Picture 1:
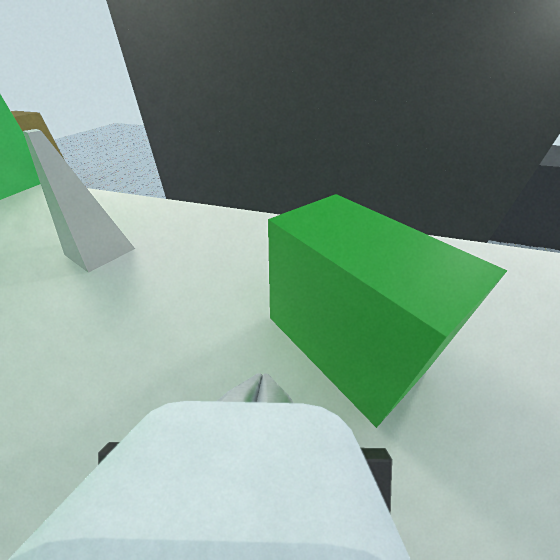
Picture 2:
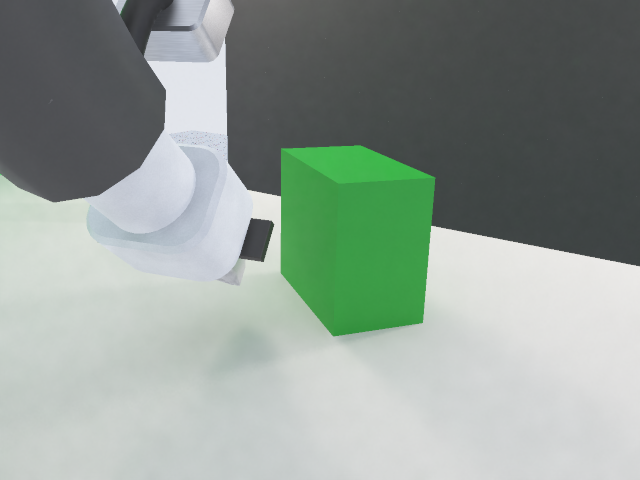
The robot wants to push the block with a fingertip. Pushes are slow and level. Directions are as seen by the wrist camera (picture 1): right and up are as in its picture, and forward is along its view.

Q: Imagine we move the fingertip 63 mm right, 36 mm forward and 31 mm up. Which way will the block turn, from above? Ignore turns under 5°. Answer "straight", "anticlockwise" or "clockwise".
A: straight

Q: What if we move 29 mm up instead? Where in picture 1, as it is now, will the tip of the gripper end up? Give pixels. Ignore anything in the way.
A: (262, 337)

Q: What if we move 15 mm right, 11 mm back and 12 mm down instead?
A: (287, 413)

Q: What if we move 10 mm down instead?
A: (262, 400)

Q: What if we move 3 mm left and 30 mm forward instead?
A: (261, 367)

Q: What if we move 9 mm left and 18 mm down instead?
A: (247, 413)

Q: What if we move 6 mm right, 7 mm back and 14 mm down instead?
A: (272, 412)
